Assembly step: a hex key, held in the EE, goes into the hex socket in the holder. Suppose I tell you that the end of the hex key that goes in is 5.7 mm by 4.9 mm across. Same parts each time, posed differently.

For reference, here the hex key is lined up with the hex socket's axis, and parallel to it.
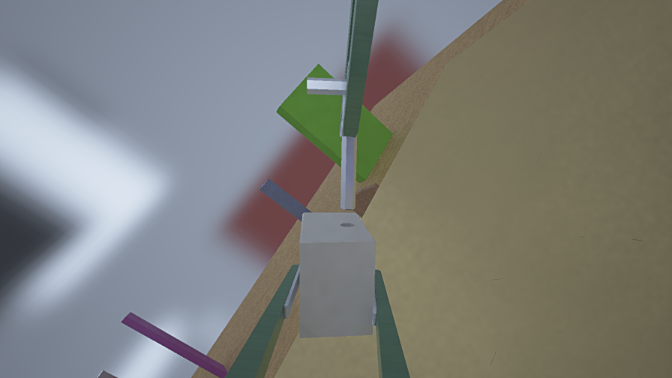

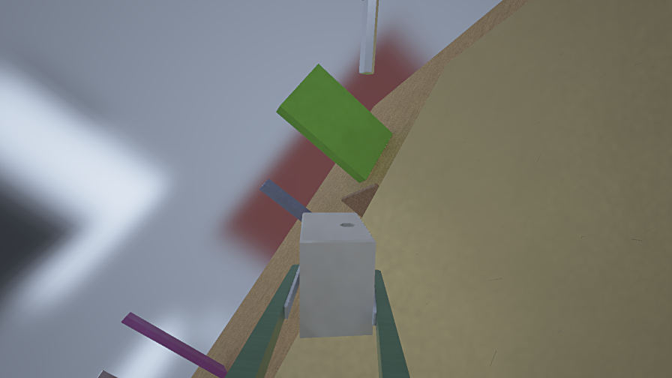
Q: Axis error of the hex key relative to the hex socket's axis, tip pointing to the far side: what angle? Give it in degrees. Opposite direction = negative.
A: 5
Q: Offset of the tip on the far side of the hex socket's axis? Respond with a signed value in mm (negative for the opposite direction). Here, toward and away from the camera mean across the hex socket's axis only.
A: 5.7
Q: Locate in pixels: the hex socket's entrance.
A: (347, 225)
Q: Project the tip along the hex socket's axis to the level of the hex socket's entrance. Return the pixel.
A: (362, 221)
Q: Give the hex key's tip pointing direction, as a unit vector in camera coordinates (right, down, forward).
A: [-0.05, 0.97, 0.22]

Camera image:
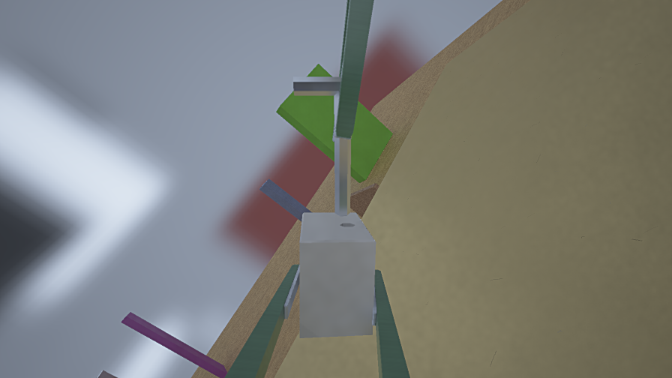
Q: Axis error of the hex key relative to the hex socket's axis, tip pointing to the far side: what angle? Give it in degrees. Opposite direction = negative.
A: 11
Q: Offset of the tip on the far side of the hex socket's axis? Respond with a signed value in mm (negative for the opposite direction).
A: -3.9
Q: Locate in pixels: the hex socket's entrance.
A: (347, 225)
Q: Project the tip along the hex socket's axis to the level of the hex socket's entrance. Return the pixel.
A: (342, 227)
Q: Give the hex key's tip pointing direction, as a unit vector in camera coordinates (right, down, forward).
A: [0.00, 0.95, 0.32]

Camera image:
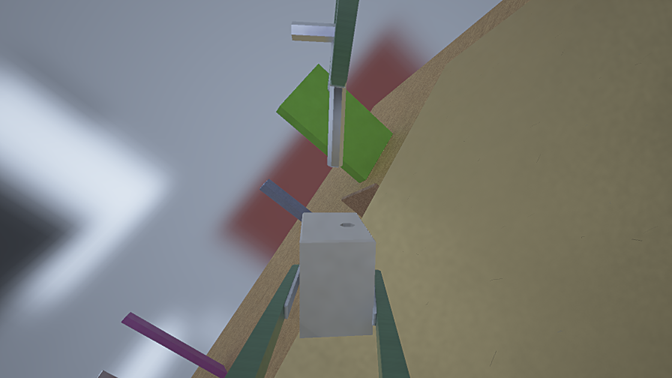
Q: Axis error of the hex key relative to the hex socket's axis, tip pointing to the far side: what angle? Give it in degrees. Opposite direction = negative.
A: 9
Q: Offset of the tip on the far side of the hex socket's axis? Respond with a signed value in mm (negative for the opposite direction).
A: -0.4
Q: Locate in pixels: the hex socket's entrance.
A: (347, 225)
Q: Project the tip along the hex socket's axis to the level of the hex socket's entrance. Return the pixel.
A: (333, 225)
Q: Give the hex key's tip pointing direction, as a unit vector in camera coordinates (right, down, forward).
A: [-0.04, 0.95, 0.30]

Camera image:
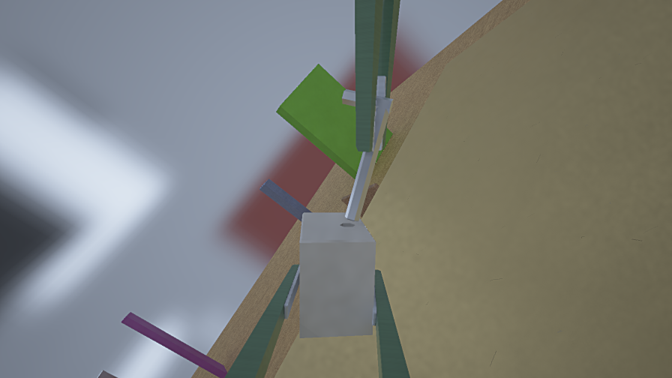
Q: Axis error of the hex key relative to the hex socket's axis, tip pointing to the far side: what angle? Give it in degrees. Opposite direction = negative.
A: -5
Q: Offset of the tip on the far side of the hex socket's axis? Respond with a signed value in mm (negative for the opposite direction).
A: -0.4
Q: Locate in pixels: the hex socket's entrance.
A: (347, 225)
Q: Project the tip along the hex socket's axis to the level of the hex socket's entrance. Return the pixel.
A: (351, 225)
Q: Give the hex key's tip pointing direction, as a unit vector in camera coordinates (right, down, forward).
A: [-0.27, 0.96, 0.07]

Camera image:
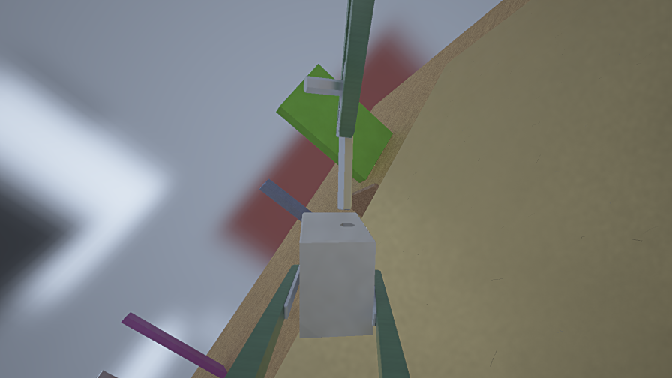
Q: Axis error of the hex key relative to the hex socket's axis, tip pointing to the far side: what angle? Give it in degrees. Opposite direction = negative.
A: -2
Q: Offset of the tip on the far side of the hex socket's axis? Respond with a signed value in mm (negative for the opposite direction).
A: -0.1
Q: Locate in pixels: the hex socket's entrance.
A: (347, 225)
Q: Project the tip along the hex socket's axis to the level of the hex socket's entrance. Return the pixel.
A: (344, 225)
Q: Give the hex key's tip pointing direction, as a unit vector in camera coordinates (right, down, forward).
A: [-0.02, 0.99, 0.10]

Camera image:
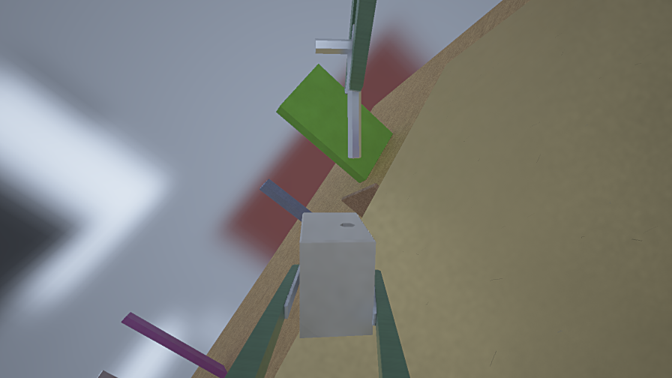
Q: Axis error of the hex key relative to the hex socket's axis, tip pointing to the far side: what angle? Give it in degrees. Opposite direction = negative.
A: 3
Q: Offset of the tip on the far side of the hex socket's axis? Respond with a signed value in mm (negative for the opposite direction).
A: 17.4
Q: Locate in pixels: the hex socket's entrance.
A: (347, 225)
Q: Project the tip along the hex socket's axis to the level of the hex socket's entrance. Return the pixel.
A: (353, 214)
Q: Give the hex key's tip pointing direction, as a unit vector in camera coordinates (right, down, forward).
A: [0.01, 0.98, 0.18]

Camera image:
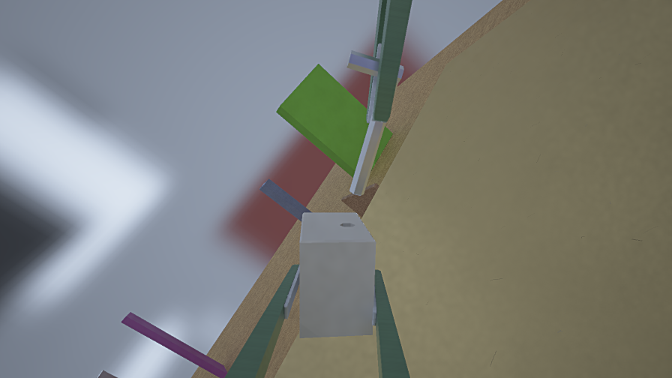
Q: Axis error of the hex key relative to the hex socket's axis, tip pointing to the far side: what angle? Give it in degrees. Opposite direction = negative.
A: 7
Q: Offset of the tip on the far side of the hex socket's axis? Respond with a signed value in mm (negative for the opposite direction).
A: 0.5
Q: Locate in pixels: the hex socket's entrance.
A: (347, 225)
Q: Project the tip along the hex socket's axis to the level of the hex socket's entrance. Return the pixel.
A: (355, 225)
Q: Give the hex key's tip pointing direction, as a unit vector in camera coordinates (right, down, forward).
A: [-0.26, 0.93, 0.26]
